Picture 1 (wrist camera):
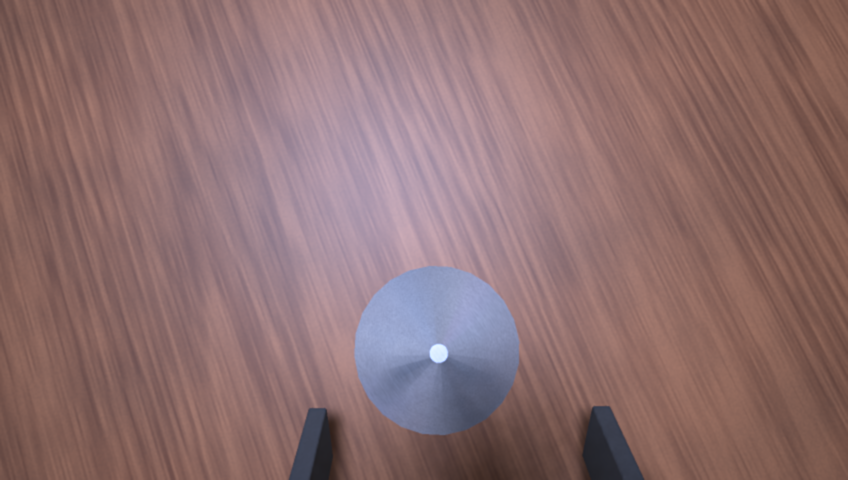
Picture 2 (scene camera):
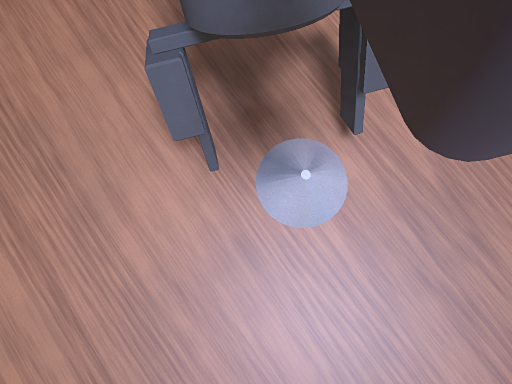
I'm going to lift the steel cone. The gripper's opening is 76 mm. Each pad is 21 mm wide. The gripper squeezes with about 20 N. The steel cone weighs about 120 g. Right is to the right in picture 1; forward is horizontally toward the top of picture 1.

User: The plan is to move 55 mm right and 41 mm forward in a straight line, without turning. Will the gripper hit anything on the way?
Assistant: Yes
